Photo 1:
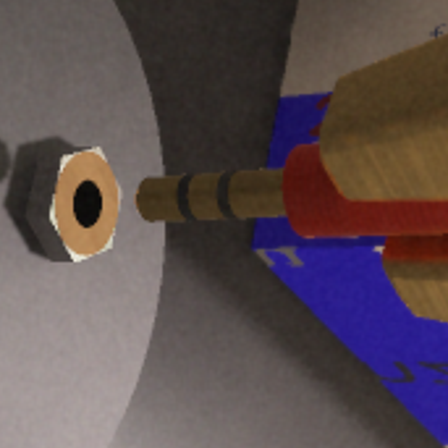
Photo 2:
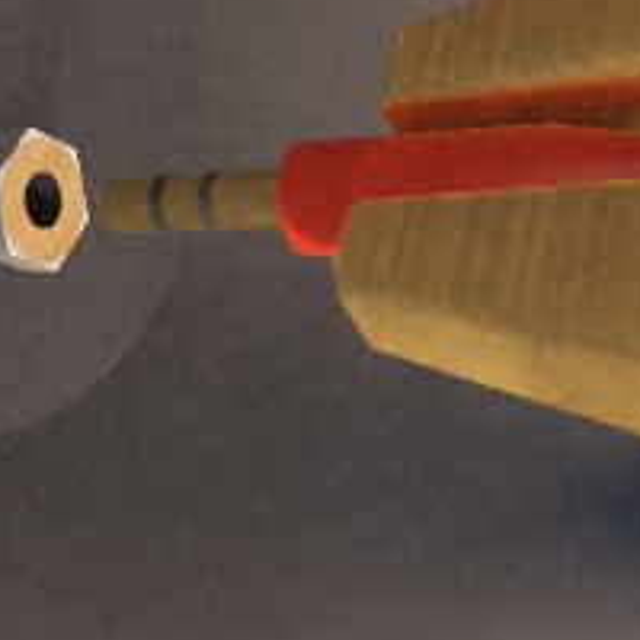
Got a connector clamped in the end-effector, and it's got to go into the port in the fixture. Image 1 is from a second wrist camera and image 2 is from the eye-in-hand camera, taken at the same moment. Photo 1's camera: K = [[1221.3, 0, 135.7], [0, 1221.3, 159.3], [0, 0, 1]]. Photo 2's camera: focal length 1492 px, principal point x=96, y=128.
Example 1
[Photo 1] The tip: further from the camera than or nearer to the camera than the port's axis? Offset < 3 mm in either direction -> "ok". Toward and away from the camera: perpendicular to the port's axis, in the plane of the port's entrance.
ok
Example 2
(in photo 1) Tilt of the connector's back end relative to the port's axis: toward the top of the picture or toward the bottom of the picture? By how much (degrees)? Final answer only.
3° up
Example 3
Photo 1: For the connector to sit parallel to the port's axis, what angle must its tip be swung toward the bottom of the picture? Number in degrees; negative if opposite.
-3
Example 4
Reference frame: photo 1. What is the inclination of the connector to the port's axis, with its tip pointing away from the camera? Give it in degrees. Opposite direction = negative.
0
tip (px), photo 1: x=144, y=199
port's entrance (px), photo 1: x=87, y=203
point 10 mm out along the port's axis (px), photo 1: x=192, y=205
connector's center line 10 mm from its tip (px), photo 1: x=255, y=193
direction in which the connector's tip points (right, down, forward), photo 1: [-0.82, 0.06, 0.57]
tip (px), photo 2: x=108, y=205
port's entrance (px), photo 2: x=43, y=199
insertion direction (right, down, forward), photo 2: [-0.78, 0.06, 0.62]
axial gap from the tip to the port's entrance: 5.1 mm
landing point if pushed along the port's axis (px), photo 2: x=47, y=207
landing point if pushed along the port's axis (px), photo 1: x=91, y=199
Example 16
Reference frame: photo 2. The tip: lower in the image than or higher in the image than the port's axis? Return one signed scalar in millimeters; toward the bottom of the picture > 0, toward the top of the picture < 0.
0.5
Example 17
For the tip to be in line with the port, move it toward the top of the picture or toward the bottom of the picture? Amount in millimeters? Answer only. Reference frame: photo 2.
0.5 mm up
